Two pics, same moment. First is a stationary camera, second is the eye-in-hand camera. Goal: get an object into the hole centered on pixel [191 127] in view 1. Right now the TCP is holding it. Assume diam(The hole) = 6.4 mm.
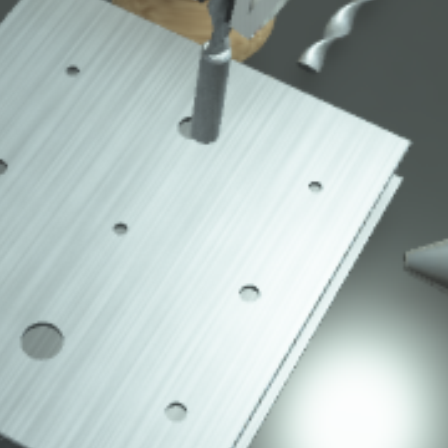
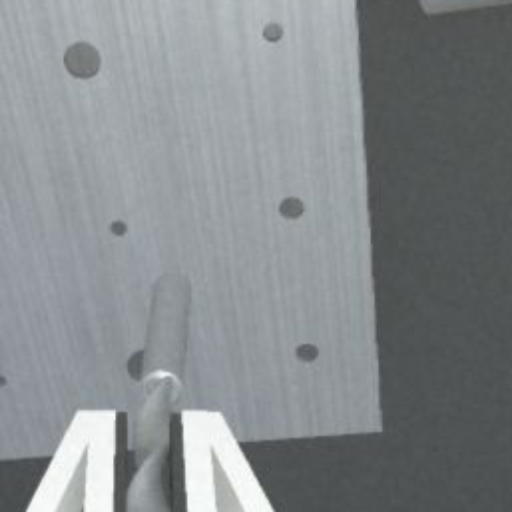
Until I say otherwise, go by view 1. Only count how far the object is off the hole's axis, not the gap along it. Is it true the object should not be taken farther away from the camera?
No
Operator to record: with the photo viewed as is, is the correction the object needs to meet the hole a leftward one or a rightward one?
Leftward
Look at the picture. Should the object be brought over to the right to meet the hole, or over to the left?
left
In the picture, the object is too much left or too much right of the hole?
Too much right
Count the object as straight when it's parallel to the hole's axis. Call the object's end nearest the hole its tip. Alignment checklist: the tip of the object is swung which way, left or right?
left
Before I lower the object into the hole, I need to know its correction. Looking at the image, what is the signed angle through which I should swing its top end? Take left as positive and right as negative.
2°
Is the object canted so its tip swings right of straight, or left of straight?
Left
